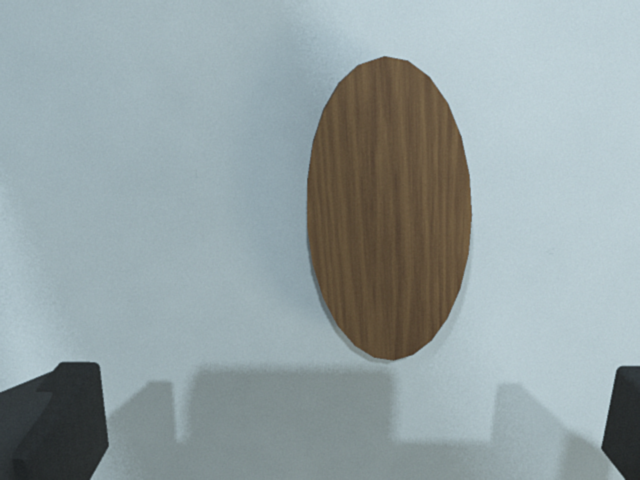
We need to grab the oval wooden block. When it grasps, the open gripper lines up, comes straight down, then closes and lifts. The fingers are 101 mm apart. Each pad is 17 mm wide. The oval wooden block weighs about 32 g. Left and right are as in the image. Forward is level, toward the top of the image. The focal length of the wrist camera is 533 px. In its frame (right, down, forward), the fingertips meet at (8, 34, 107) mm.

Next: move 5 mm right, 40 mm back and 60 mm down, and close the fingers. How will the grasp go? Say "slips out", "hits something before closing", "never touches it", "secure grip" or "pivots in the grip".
never touches it

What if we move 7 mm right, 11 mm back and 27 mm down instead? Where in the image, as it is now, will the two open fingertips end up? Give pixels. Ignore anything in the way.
(177, 380) and (571, 382)

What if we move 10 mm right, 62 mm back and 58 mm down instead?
(219, 466) and (517, 467)

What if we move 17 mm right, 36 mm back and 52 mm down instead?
(236, 407) and (557, 408)
